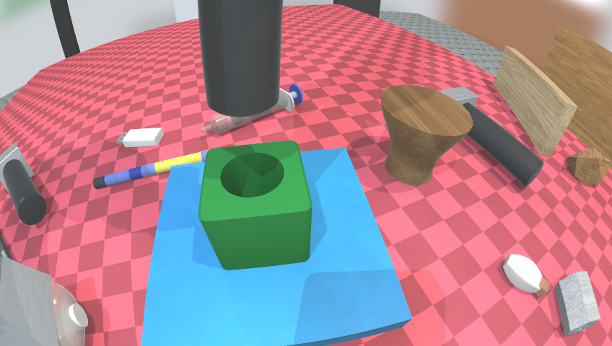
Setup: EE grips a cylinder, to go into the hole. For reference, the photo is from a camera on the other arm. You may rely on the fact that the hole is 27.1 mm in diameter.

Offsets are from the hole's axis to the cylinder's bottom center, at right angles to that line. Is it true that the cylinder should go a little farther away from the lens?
No

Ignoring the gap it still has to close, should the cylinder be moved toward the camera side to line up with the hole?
Yes

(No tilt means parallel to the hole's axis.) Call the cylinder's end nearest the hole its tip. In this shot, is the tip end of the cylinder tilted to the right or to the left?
It's tilted to the left.

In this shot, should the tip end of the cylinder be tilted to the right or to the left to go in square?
It should be tilted to the right.
